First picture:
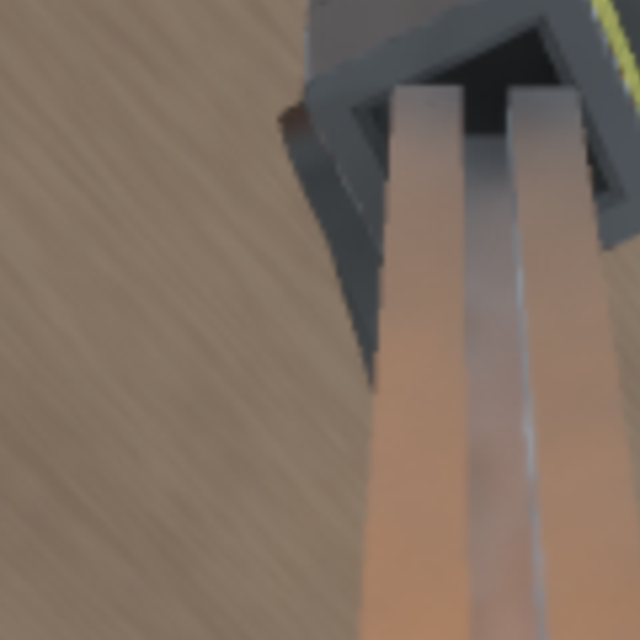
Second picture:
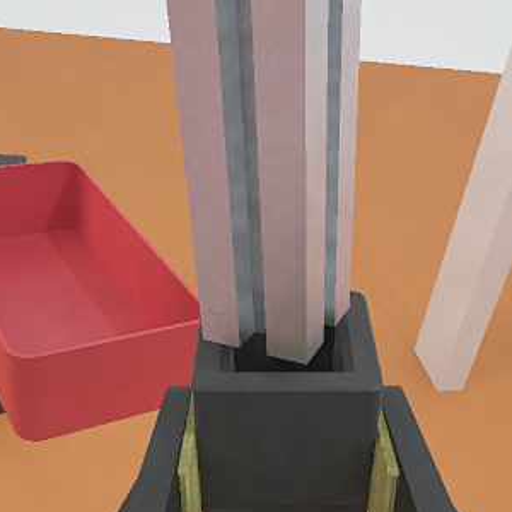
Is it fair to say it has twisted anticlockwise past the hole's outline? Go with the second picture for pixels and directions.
No
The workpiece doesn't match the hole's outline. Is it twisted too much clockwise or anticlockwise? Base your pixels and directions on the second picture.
clockwise
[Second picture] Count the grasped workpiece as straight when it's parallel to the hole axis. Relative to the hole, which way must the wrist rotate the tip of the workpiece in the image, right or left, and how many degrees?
Left, 2 degrees
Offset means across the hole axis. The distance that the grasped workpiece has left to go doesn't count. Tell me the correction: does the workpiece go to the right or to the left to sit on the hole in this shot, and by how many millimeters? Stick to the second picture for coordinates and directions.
To the right, 1.1 millimeters
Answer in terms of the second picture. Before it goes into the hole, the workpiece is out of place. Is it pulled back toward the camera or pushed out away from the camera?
Pulled back
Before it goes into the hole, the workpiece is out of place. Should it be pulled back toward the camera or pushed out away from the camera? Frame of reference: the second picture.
Pushed out
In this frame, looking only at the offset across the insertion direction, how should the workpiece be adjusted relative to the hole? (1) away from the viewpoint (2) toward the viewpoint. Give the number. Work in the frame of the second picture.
1
